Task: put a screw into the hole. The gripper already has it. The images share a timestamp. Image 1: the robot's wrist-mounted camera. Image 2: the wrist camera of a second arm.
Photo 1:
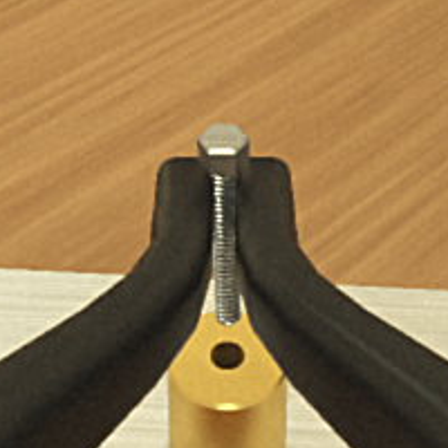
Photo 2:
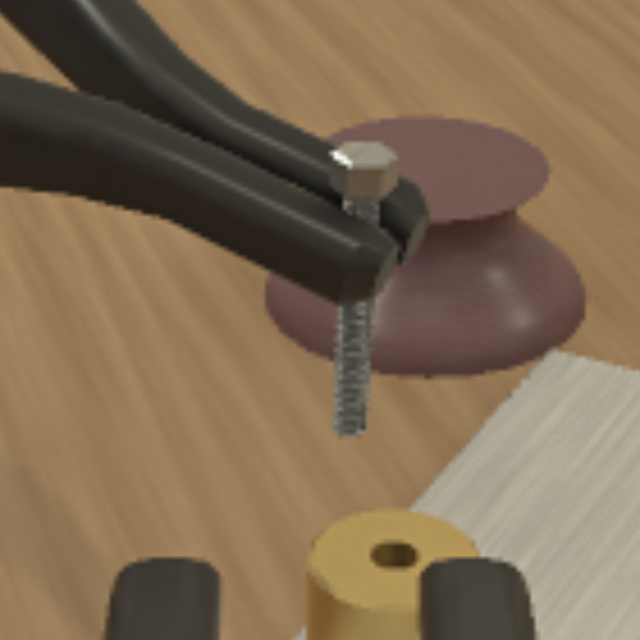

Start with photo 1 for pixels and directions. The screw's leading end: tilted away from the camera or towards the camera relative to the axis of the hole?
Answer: towards
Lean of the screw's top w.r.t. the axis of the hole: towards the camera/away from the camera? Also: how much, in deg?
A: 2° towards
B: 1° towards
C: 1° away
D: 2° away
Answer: D
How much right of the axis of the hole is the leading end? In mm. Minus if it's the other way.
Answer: 0.1
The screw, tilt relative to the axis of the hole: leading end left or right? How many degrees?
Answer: right, 1°
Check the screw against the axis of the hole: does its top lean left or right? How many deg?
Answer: left, 1°
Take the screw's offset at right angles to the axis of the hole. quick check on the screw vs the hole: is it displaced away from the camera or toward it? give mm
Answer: toward the camera, 4.2 mm
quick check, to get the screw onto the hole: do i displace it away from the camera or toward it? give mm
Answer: away from the camera, 4.2 mm
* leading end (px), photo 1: (228, 316)
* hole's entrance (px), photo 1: (227, 355)
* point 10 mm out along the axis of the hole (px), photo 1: (227, 294)
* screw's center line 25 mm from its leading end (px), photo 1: (223, 137)
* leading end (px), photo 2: (349, 429)
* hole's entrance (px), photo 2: (394, 555)
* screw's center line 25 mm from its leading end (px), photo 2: (364, 152)
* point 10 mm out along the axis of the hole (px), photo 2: (396, 450)
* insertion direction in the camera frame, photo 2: [-0.01, 0.94, 0.33]
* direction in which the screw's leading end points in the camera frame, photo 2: [-0.04, 0.94, 0.32]
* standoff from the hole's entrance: 11.0 mm
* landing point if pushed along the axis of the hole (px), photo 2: (348, 543)
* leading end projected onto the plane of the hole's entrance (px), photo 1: (227, 385)
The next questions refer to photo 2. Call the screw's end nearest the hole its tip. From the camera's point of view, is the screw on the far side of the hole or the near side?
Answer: The far side
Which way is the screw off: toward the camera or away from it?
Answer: Away from the camera, 1.6 mm.
